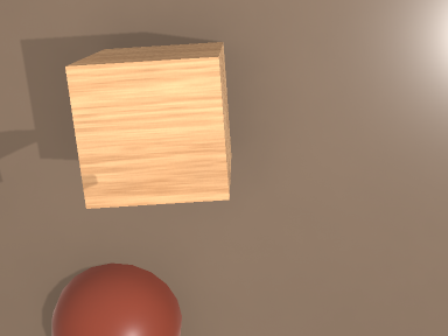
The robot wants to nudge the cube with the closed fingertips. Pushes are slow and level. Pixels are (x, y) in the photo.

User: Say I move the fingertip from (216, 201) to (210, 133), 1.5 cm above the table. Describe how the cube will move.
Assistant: It slides, and turns counterclockwise by about 15° (seen from above).
